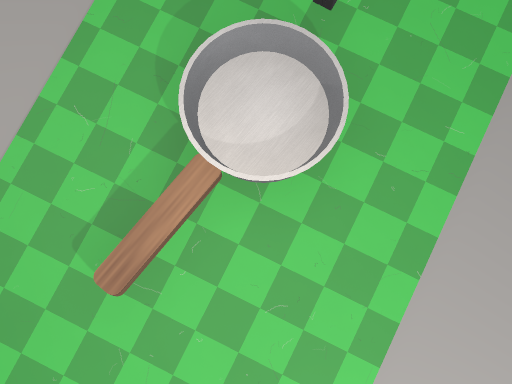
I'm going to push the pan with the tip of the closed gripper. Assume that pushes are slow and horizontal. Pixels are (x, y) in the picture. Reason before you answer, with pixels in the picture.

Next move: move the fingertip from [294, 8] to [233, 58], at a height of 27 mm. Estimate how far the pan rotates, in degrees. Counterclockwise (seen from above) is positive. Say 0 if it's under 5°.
Center of mass: [254, 119]
Looking along the push, its line passes 41 mm right of the center of mass.
Pushing on the right turns it counterclockwise.
Answer: 22
